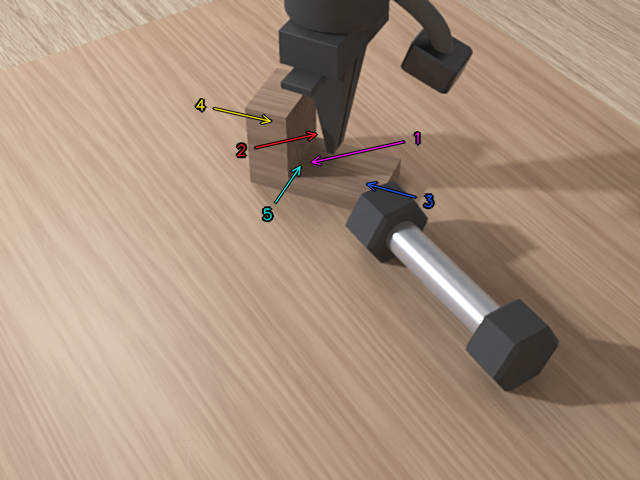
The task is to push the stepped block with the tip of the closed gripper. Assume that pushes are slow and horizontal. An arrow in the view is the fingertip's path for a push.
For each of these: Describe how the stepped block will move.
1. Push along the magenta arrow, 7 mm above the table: It slides, and turns clockwise by about 20° (seen from above).
